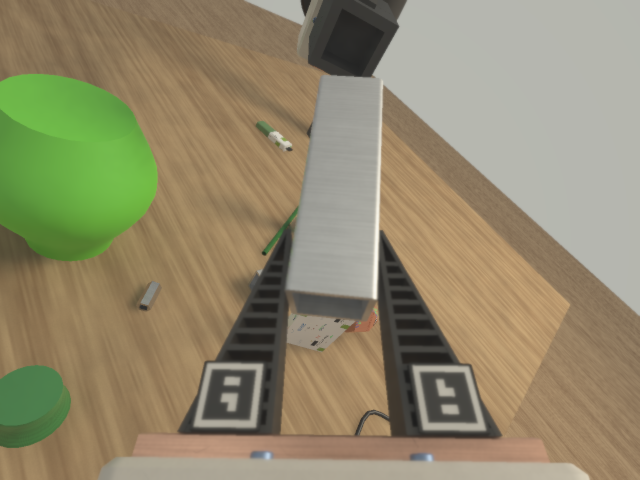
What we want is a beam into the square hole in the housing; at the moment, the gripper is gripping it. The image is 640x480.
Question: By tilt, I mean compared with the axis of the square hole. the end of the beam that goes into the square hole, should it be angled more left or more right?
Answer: left
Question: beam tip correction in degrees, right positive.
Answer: -9
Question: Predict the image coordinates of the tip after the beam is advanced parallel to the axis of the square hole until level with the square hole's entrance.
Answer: (341, 49)
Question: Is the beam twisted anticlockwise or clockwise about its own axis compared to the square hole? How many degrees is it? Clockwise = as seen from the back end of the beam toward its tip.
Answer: anticlockwise, 25°
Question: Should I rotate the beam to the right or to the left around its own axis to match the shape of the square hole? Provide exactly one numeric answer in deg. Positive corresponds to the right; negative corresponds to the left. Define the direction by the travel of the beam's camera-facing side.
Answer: +25
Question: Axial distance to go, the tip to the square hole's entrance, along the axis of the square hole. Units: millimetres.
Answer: 73.7 mm
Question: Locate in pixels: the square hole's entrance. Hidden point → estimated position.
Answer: (351, 45)
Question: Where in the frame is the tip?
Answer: (349, 103)
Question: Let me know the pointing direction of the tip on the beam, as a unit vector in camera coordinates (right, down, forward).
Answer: [0.11, -0.88, 0.46]
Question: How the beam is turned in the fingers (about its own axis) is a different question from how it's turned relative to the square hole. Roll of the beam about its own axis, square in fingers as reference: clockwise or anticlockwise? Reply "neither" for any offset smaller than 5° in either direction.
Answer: neither
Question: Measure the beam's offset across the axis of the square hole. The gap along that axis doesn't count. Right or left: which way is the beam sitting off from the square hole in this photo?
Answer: left
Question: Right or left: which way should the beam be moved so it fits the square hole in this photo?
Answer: right
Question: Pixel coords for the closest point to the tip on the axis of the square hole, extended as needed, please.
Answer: (362, 99)
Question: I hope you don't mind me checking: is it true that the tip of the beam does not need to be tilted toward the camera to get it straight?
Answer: Yes
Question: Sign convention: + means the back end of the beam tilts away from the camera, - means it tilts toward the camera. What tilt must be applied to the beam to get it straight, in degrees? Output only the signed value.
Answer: -11
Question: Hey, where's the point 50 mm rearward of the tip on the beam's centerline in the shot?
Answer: (341, 181)
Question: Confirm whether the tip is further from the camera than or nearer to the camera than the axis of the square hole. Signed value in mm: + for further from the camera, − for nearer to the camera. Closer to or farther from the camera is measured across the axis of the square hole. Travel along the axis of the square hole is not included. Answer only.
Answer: +0.6
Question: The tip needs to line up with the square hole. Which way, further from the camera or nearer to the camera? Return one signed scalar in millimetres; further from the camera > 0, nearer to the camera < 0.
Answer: -0.6
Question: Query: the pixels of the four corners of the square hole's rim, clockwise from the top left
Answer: (342, 8), (384, 32), (360, 77), (320, 58)
